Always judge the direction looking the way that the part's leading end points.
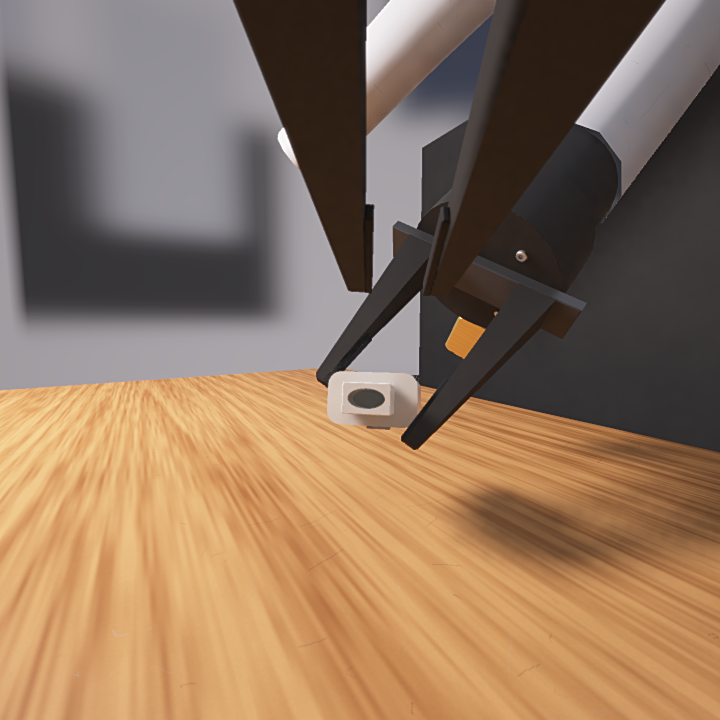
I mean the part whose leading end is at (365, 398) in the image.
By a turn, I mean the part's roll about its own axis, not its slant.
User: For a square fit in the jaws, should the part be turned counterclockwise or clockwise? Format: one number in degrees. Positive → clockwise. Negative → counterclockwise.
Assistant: -31
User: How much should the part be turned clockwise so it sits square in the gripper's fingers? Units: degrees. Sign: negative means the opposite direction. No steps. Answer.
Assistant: -31
